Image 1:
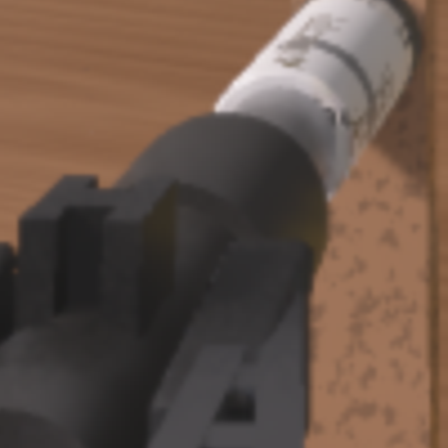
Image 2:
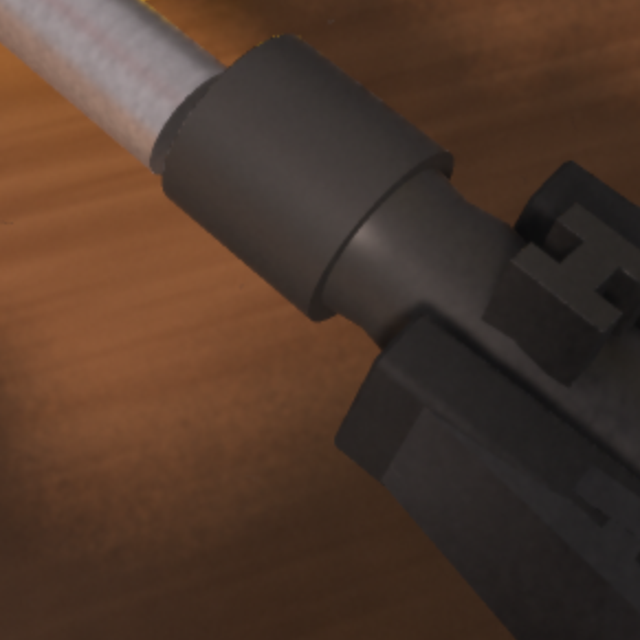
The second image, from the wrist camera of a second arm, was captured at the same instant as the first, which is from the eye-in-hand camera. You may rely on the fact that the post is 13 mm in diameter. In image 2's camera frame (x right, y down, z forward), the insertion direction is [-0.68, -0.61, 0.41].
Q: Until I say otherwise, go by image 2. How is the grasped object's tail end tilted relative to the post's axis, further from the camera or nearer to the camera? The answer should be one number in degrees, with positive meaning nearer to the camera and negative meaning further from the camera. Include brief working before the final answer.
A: Leading end at [232, 117]
30 mm back along its center line: [468, 308]
If it were straight, that would be at [468, 308]
The difference has a component of 0.4 px further from the camera
At about 2.13 px/mm, that's 0.4 / 2.13 = 0.2 mm
Its tail end leans asin(0.2 / 30) = 0° that way
Final answer: 0
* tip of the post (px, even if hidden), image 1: [213, 231]
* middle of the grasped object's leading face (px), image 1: [225, 219]
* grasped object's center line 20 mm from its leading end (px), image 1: [162, 304]
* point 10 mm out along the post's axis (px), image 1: [182, 271]
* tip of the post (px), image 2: [195, 124]
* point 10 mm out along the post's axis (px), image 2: [268, 184]
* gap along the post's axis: 2.9 mm
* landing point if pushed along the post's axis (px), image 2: [211, 100]
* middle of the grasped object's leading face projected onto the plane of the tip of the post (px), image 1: [233, 208]
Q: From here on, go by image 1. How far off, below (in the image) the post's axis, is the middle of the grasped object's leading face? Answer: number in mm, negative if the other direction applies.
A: -2.2
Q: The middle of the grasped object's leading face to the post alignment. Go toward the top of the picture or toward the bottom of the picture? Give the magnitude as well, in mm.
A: 2.2 mm down
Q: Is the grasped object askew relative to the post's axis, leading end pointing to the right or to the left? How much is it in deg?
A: 0°
